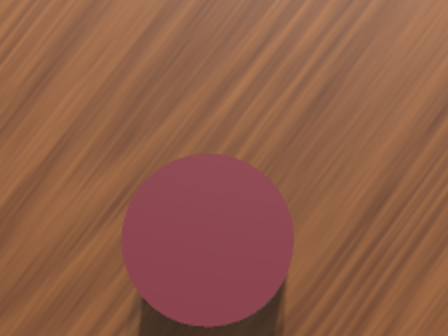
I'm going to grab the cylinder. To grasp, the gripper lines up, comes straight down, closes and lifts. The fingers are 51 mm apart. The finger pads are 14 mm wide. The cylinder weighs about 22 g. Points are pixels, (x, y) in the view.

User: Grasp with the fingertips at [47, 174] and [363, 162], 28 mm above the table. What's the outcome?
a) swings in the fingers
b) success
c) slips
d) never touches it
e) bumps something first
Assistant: b
